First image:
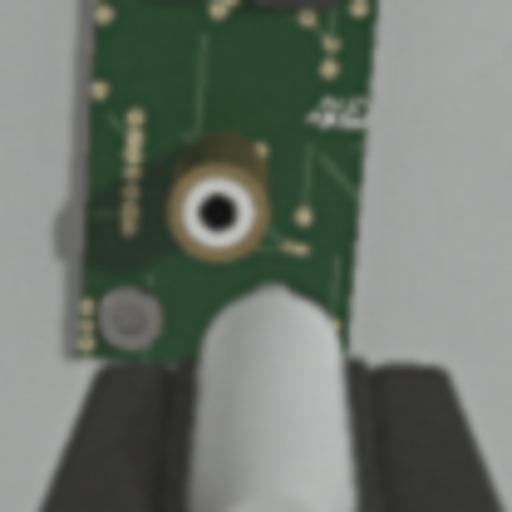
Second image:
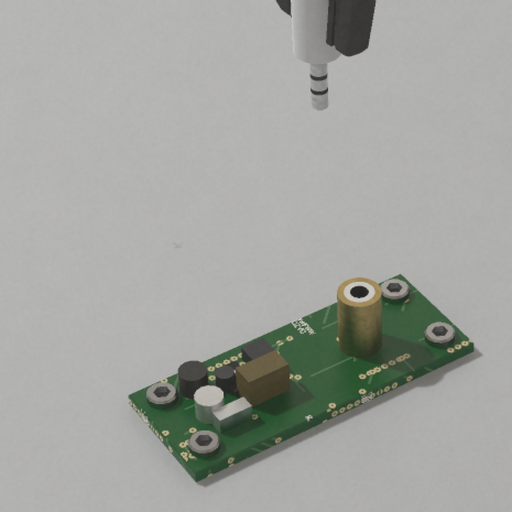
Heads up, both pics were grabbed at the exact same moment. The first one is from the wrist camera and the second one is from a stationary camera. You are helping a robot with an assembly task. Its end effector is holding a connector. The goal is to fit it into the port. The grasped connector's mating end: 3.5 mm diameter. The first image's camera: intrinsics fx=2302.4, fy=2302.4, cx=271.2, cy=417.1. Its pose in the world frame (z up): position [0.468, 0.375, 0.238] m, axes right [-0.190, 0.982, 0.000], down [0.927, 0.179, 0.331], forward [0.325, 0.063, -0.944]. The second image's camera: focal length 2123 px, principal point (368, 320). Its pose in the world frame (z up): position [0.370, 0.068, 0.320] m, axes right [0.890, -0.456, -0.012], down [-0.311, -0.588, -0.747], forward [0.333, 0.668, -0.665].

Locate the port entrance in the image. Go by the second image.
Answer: (359, 292)
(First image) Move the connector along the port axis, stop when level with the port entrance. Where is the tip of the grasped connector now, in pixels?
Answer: (271, 161)
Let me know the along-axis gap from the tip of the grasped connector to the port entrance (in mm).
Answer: 48.7 mm
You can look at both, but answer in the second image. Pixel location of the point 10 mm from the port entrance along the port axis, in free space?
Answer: (358, 256)
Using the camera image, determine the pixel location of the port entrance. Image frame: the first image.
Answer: (218, 212)
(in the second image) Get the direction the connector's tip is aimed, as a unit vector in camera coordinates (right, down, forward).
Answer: [0.01, 0.75, 0.67]
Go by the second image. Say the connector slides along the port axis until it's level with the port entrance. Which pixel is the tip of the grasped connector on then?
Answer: (325, 289)
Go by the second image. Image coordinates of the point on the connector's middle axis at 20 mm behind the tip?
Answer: (317, 24)
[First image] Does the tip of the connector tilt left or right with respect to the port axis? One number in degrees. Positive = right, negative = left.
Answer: 0
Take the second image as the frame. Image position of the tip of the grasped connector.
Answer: (319, 107)
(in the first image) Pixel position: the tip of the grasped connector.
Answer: (271, 304)
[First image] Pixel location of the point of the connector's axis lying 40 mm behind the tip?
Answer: (271, 490)
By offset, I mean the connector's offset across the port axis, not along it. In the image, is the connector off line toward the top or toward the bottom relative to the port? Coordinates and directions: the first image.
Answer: Toward the top
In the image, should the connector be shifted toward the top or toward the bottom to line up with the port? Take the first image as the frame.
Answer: Toward the bottom
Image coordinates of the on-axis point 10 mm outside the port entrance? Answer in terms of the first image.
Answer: (215, 239)
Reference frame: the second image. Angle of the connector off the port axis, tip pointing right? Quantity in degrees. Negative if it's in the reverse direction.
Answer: 0
